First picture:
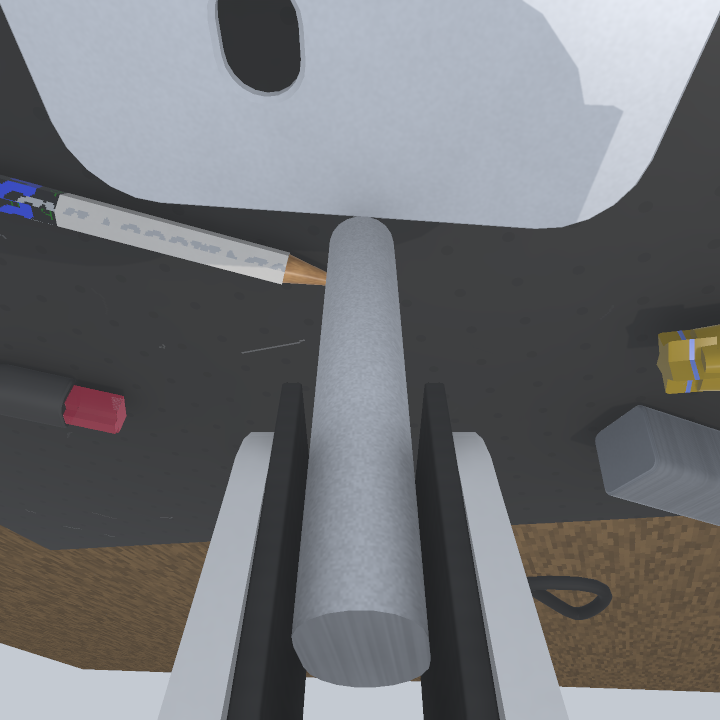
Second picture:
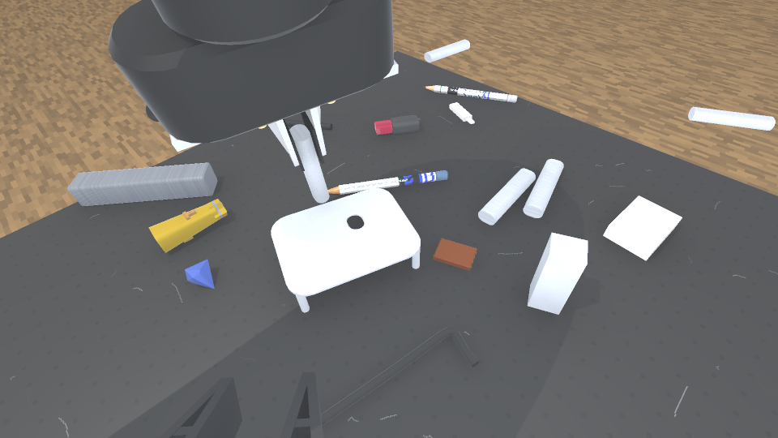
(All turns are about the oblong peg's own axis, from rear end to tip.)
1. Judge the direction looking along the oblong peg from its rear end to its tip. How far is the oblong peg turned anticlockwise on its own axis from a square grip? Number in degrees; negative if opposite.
7
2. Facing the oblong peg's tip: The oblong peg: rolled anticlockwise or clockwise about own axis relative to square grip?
Clockwise
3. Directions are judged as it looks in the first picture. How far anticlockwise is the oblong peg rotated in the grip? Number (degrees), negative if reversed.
7
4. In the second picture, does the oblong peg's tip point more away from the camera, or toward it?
Away
